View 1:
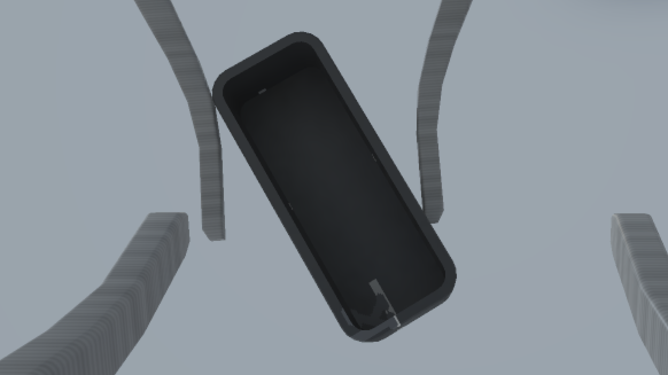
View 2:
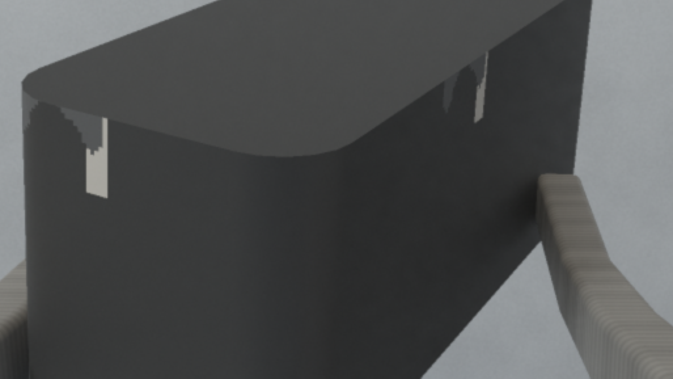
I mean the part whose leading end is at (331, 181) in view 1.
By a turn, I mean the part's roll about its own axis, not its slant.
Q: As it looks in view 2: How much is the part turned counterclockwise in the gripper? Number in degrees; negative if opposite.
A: -26
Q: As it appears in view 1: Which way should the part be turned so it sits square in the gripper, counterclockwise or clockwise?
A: clockwise
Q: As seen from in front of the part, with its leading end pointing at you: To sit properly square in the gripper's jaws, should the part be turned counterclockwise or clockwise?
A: clockwise
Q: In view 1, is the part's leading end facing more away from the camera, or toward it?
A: toward
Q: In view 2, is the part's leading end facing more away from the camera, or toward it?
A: away
